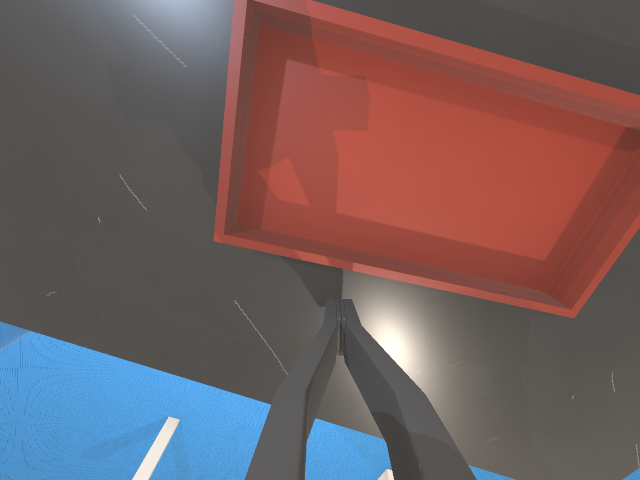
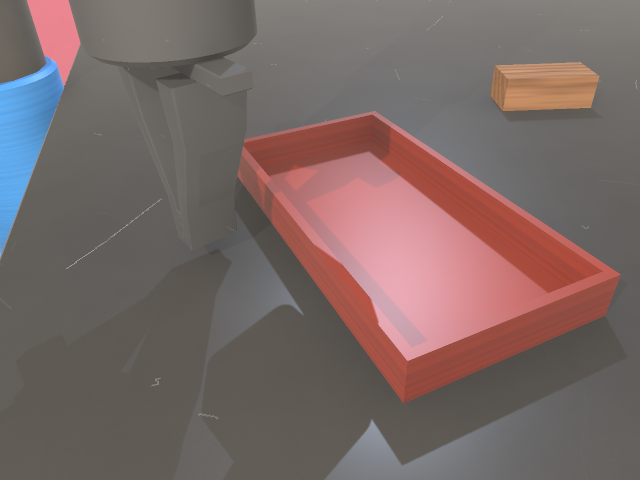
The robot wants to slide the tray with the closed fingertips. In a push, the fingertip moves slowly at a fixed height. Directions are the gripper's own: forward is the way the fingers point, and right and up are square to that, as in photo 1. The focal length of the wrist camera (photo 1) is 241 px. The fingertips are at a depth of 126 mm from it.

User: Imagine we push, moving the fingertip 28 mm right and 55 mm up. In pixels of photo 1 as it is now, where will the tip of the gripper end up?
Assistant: [407, 215]

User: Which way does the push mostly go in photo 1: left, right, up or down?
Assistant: up

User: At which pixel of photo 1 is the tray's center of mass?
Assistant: [427, 181]

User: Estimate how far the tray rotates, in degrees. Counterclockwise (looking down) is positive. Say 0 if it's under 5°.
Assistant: 0
